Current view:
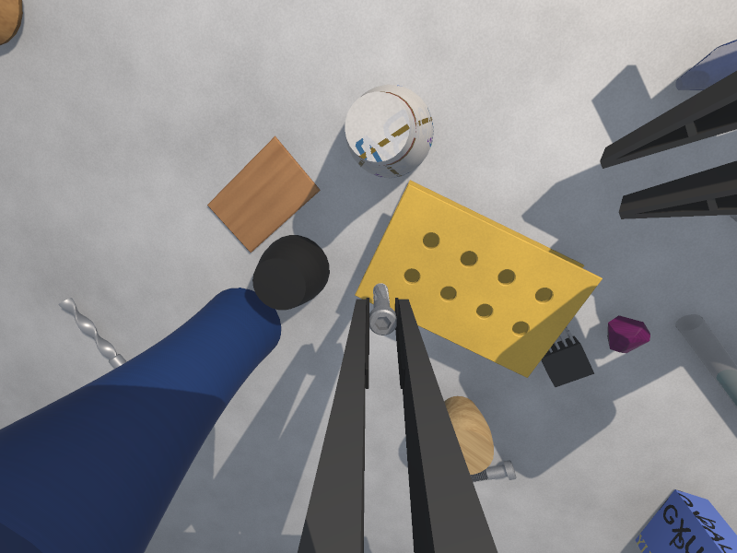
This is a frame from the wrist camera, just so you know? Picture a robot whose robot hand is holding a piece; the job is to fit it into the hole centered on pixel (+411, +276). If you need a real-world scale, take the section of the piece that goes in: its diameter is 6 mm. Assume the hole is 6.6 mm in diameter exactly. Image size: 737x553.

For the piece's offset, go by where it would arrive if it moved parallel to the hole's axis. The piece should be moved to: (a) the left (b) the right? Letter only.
b
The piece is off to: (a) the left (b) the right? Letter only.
a
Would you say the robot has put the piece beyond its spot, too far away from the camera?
Yes
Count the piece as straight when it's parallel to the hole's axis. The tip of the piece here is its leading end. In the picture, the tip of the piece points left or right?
left
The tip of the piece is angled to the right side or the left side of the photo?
It is angled to the left side.
